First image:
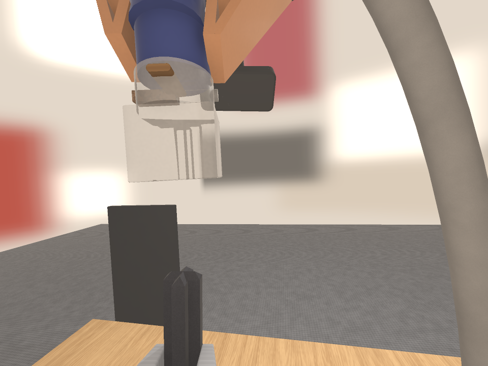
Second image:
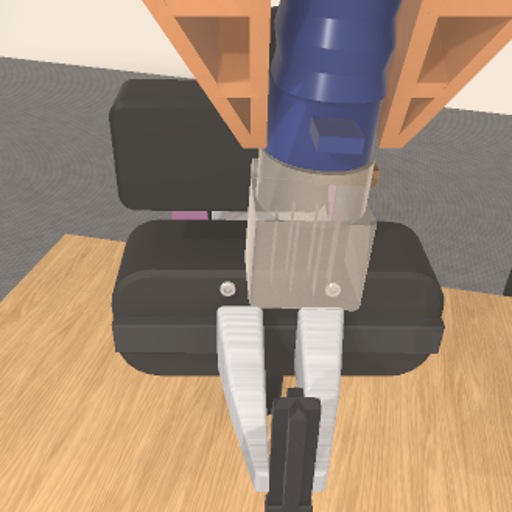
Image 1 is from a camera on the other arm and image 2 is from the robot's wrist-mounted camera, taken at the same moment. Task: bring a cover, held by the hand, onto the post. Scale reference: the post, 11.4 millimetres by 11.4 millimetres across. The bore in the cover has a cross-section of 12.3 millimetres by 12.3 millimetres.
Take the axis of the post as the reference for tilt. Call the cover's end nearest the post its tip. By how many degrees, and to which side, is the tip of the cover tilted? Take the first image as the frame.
3° to the right
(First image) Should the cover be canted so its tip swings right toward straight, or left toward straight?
Left
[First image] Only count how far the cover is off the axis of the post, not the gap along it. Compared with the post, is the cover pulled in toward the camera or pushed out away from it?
Pulled in
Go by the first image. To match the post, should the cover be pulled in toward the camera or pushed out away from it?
Pushed out
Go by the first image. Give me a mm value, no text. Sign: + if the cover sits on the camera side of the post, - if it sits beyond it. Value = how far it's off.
3.9
